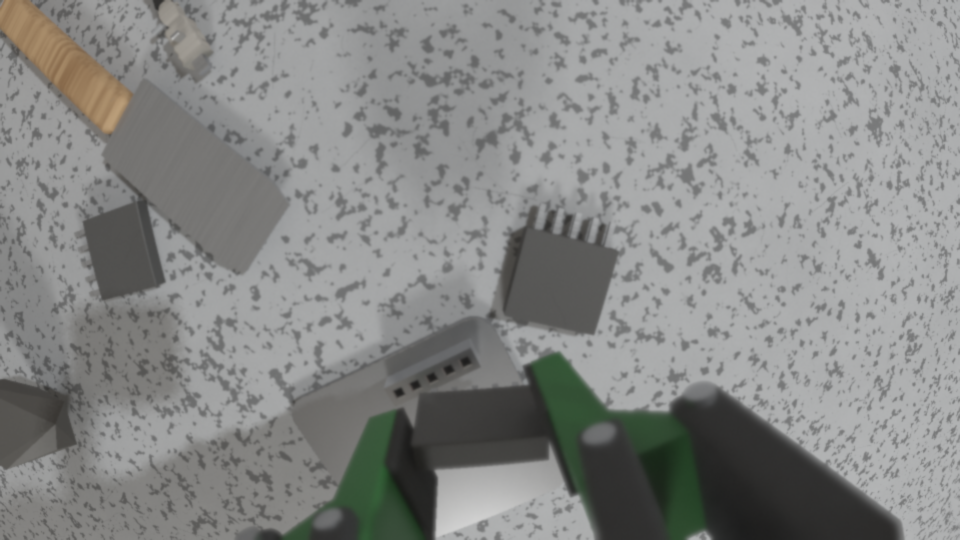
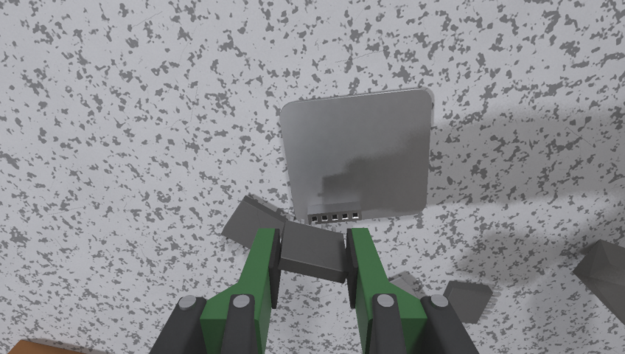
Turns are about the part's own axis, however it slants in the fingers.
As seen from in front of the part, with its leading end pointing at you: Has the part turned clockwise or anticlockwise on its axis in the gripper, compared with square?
Anticlockwise
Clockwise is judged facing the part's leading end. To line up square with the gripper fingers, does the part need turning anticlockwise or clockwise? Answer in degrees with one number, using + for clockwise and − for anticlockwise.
17
